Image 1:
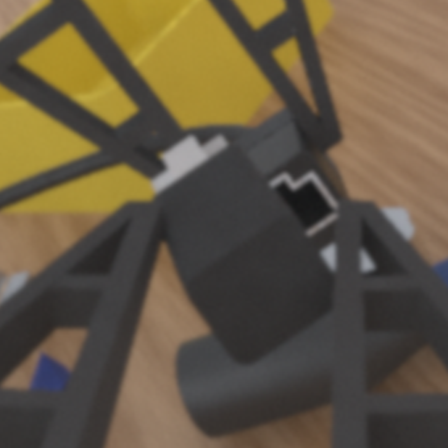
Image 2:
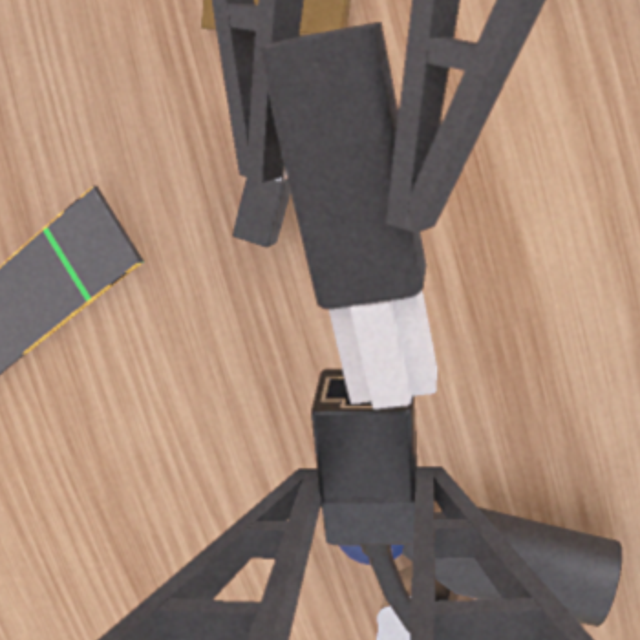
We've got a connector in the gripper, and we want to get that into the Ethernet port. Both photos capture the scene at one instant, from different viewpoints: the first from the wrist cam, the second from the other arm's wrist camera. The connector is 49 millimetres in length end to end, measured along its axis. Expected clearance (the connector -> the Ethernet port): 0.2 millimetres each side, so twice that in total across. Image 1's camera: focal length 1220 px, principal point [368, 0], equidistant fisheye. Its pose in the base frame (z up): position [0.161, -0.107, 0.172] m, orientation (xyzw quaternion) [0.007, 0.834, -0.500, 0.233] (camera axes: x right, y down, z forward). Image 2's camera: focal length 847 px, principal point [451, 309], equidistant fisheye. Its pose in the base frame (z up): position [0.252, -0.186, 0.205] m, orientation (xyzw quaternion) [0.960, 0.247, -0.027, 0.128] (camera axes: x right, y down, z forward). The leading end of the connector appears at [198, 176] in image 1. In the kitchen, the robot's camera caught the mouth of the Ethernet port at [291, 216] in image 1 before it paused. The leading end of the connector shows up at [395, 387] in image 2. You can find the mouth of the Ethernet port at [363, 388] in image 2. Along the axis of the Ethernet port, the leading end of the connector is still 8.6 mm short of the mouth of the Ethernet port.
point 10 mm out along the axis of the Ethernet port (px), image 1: [297, 241]
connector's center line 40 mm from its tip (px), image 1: [250, 266]
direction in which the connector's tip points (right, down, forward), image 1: [-0.27, -0.10, 0.96]
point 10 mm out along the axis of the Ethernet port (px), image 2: [360, 331]
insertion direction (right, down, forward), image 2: [0.02, 0.92, 0.40]
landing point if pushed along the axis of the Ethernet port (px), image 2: [398, 440]
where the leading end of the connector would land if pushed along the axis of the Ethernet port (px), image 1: [197, 158]

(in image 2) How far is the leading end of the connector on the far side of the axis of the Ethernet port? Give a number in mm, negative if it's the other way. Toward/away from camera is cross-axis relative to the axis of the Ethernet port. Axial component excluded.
-16.1

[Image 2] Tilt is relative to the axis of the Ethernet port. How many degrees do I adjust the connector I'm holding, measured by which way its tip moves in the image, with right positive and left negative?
-8°

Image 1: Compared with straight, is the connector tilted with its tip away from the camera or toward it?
It's tilted with its tip away from the camera.

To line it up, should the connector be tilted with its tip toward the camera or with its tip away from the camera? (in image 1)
Tilt it 3° with its tip toward the camera.
